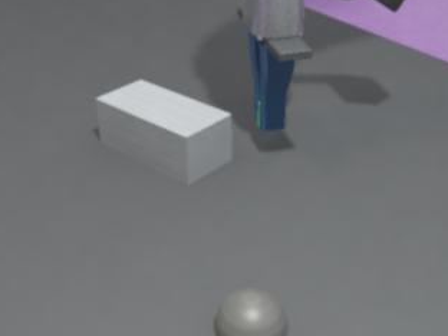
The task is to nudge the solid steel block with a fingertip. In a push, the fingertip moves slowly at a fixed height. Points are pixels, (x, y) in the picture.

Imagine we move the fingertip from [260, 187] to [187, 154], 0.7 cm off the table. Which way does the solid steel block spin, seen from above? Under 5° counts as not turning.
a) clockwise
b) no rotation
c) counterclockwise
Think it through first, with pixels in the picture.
In the picture, it goes mostly left.
The center of mass is at [163, 129]. Projected to the push's height, it's at [164, 143].
The push's line passes through the center of mass.
Pushing left, through the center of mass, slides it with almost no turn.
Answer: b
